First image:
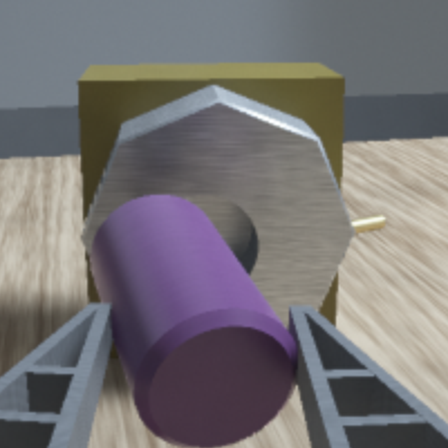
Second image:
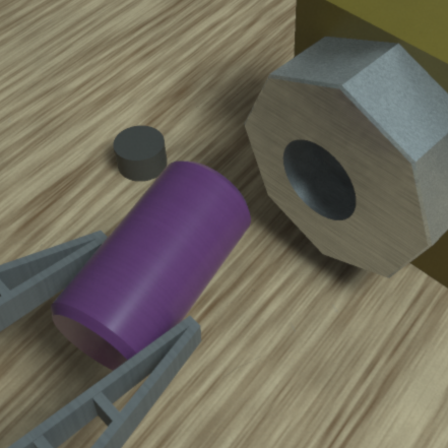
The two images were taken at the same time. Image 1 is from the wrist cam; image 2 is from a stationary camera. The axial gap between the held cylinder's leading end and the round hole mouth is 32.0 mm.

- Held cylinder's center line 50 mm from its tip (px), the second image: (98, 339)
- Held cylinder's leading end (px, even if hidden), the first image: (152, 251)
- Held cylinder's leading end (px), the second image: (211, 192)
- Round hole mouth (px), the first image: (203, 248)
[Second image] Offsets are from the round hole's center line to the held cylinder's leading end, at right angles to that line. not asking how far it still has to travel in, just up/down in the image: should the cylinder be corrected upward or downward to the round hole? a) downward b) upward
a
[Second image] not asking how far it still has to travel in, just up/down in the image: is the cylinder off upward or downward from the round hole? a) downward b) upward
b
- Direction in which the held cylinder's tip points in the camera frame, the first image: [-0.30, -0.28, 0.91]
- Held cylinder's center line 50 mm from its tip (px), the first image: (218, 382)
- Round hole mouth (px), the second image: (318, 181)
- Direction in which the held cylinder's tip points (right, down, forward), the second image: [0.49, -0.72, 0.49]
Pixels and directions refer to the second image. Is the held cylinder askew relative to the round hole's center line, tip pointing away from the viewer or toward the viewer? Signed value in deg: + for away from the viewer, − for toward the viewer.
1
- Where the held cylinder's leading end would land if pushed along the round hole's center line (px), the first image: (153, 208)
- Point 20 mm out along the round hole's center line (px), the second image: (273, 218)
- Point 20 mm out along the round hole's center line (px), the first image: (207, 276)
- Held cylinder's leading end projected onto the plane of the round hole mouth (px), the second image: (288, 134)
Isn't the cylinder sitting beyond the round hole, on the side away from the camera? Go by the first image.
No
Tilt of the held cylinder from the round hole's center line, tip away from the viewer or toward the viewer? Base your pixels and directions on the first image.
Toward
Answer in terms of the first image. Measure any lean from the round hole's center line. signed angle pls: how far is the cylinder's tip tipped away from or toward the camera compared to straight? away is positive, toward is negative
-7°
